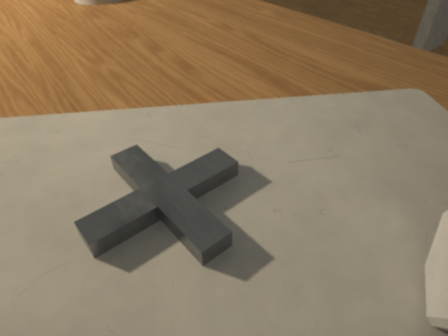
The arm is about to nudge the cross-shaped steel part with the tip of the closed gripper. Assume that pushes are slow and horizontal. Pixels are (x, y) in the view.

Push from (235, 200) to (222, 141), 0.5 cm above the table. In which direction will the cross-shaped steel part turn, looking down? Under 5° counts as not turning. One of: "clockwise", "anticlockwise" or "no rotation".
anticlockwise
